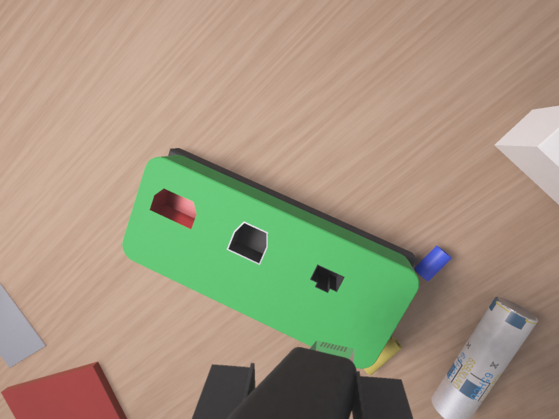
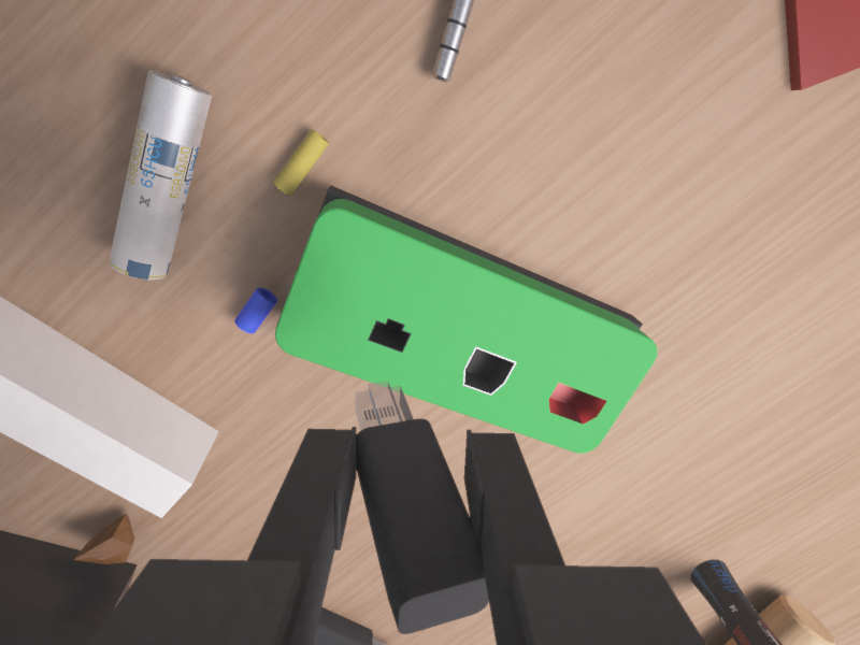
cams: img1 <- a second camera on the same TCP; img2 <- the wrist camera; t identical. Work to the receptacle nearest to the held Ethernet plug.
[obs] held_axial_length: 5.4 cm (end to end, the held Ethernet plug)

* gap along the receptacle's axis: 4.70 cm

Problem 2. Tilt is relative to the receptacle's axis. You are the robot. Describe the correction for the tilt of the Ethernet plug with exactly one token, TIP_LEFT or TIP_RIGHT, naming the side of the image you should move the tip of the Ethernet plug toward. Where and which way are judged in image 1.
TIP_LEFT

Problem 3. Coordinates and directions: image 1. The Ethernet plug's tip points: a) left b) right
b
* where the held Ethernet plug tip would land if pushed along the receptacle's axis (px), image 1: x=335, y=287
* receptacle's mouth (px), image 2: x=389, y=336

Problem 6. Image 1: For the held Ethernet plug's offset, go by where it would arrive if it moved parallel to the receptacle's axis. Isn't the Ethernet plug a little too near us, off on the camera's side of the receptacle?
No

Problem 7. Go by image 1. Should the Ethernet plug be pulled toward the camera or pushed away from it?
pulled
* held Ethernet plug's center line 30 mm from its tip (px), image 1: x=303, y=406

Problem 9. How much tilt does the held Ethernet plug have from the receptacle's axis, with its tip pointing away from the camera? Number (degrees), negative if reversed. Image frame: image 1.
13
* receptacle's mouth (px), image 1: x=327, y=278
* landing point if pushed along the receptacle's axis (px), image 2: x=378, y=325
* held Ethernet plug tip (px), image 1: x=334, y=355
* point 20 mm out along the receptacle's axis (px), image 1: x=325, y=299
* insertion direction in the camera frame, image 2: [-0.08, -0.38, 0.92]

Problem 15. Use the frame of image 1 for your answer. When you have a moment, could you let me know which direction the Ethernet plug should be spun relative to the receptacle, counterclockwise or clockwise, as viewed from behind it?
Clockwise

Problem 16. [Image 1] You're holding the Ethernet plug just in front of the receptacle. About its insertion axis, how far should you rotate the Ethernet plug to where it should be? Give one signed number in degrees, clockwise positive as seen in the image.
+22°

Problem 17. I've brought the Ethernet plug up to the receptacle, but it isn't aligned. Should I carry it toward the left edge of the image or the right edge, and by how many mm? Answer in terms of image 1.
The left edge, 3.6 mm

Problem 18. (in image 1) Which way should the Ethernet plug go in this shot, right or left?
It should go left.
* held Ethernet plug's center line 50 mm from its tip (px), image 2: x=439, y=586
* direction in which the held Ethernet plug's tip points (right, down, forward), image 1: [0.38, 0.03, 0.92]
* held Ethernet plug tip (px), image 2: x=377, y=397
